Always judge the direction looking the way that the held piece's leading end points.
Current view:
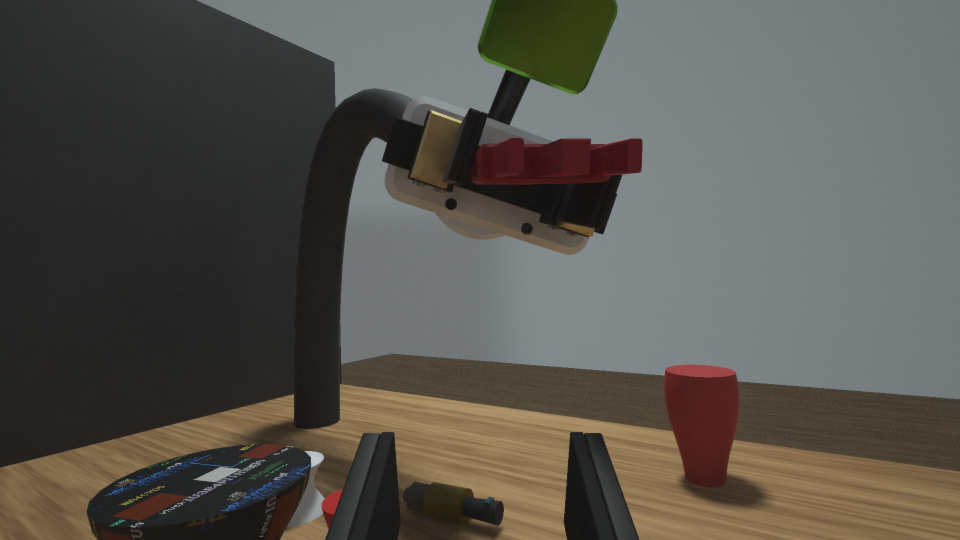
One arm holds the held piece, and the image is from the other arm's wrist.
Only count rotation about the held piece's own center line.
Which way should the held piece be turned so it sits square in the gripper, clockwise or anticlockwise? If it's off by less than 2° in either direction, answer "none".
Anticlockwise
